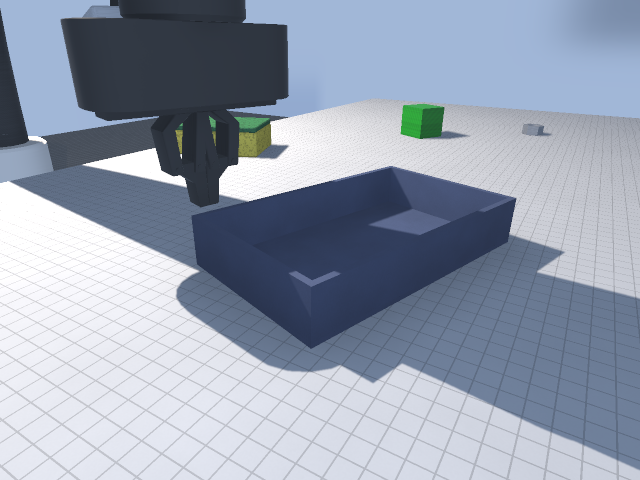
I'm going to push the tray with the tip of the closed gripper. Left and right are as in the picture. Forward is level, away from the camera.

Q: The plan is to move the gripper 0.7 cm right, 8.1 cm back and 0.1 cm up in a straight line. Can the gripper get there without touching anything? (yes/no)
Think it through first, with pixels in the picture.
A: Path of the gripper's tip: [204, 202] to [181, 251]
Height above the table: 2.4 cm to 2.5 cm
After 4.0 cm, a finger hits the tray at [211, 210].
Answer: no
